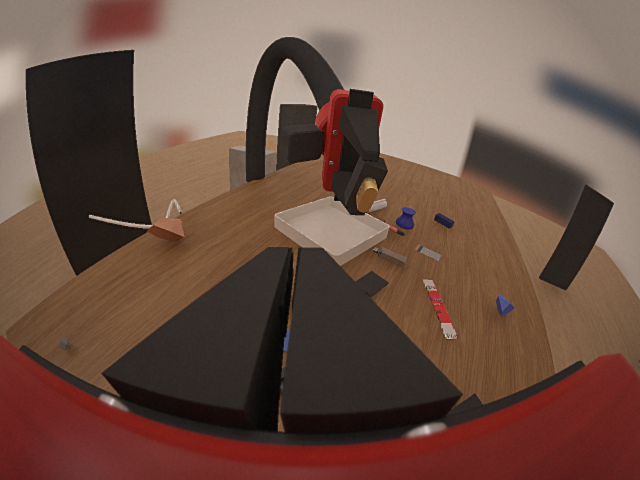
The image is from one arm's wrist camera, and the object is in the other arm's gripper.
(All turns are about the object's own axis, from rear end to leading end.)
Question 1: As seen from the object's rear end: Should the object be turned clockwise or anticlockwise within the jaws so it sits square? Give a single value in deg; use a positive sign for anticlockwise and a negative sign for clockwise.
-11
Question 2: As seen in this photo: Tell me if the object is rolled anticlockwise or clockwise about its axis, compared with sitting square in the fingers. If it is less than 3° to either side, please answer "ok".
Clockwise
